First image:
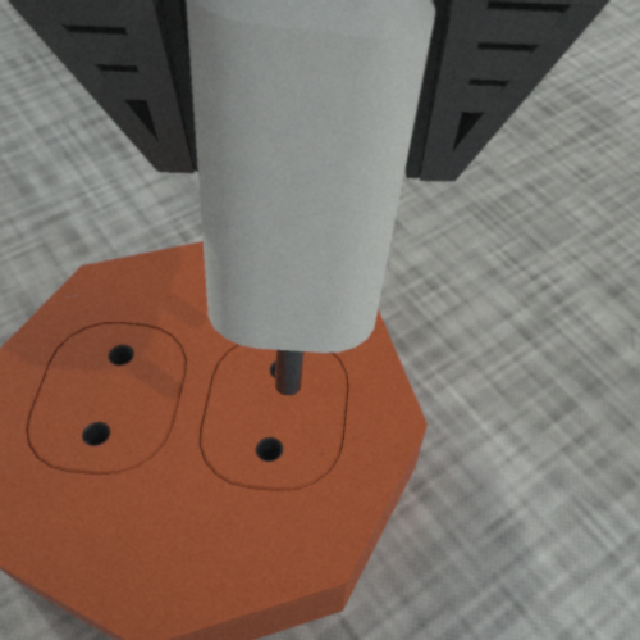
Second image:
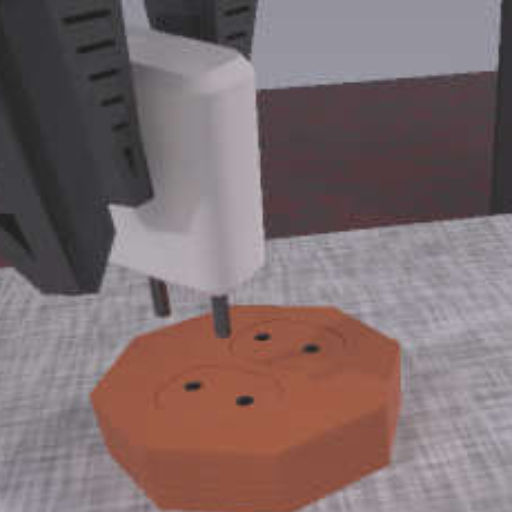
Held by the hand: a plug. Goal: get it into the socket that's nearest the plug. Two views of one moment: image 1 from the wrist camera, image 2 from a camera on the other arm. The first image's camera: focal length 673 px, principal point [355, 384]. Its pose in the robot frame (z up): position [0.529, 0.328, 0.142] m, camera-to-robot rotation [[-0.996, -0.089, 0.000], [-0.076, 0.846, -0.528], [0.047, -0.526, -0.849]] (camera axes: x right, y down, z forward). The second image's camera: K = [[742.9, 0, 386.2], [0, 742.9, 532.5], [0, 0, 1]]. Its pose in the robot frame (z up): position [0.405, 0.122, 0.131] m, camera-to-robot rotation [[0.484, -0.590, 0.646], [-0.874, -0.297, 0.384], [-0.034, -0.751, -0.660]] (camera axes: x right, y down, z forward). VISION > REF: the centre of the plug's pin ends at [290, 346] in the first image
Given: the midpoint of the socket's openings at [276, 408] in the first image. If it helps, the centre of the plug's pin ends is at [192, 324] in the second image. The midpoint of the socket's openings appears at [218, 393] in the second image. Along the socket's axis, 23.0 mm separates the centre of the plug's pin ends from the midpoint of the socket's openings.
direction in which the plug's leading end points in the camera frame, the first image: [-0.12, 0.64, 0.76]
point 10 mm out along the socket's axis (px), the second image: [211, 362]
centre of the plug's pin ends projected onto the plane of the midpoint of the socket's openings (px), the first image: [294, 410]
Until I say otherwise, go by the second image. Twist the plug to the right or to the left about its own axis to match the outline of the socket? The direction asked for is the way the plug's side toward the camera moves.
left
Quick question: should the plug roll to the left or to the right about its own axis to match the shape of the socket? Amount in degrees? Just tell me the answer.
5° left
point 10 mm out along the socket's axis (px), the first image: [273, 382]
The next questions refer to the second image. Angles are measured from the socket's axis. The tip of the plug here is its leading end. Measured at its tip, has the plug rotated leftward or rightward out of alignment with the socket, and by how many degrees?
Leftward, 4°
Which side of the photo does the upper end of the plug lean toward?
The right.
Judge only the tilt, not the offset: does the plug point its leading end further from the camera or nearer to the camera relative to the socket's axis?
further
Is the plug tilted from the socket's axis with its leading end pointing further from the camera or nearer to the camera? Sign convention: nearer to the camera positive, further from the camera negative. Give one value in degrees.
-9
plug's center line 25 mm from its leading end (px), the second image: [179, 234]
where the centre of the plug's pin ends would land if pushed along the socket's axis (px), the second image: [209, 399]
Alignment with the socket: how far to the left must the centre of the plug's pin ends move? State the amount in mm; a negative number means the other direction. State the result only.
-3
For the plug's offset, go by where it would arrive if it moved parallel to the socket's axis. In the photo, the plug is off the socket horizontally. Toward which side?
The left side
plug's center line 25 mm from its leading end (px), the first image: [297, 231]
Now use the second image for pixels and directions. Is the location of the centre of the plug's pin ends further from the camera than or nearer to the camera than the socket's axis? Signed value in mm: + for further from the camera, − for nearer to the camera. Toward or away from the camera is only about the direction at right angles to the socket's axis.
-3
